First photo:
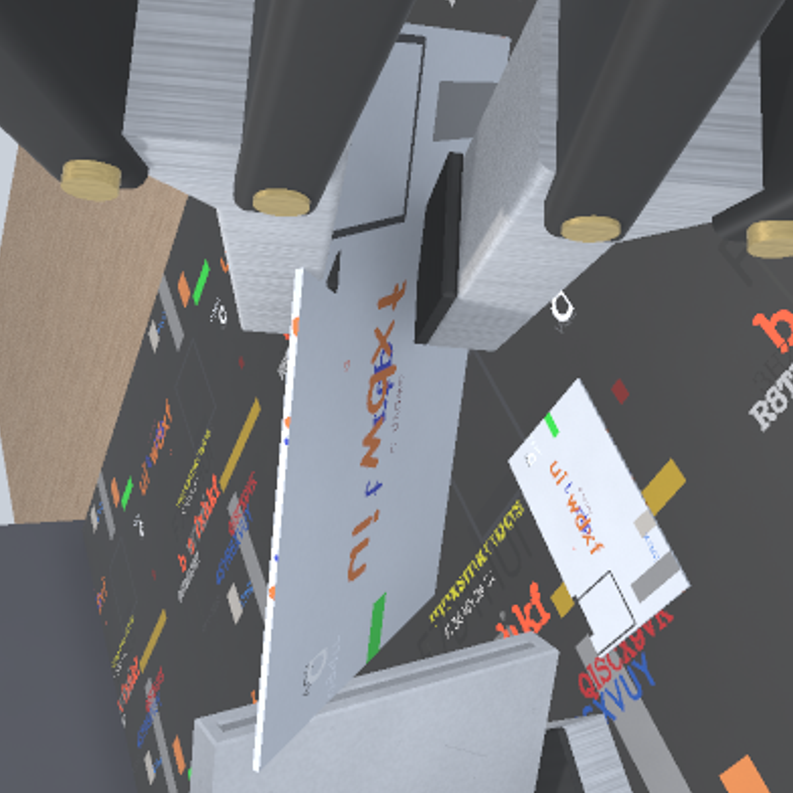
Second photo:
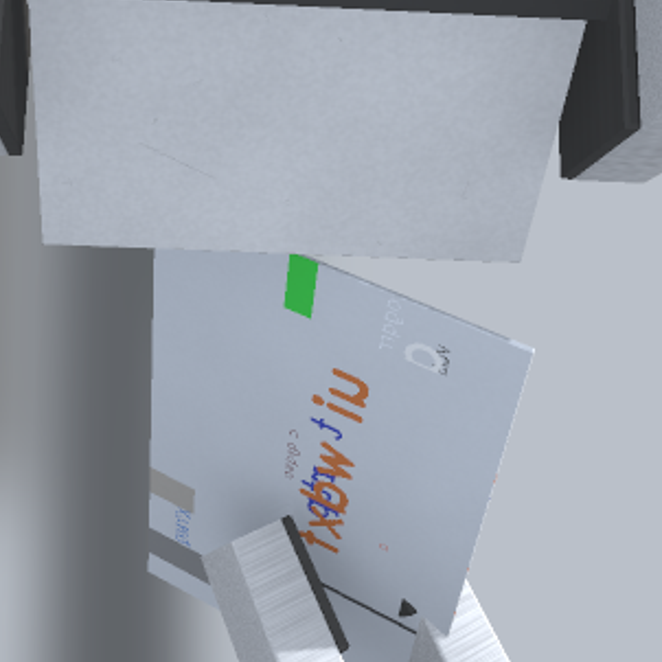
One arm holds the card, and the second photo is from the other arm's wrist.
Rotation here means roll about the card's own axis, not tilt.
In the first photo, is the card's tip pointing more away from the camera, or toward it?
Away
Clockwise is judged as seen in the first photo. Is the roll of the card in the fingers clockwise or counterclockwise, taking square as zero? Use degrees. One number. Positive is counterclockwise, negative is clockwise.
-29.6
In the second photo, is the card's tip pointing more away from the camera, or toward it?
Toward
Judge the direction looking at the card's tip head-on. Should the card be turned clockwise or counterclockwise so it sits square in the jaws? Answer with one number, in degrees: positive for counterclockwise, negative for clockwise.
-29.6
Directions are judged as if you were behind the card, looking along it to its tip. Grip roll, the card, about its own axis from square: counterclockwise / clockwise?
Clockwise
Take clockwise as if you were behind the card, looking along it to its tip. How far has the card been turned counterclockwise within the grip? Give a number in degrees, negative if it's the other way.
-29.6
